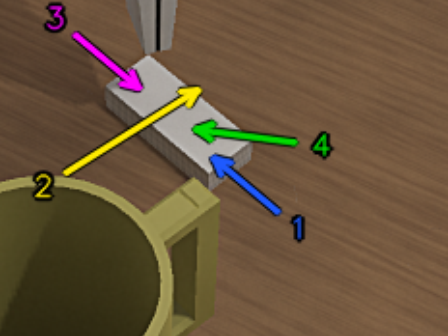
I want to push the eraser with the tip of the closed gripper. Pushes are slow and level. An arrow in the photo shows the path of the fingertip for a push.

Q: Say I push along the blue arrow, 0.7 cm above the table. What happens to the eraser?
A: It slides along with almost no turn.
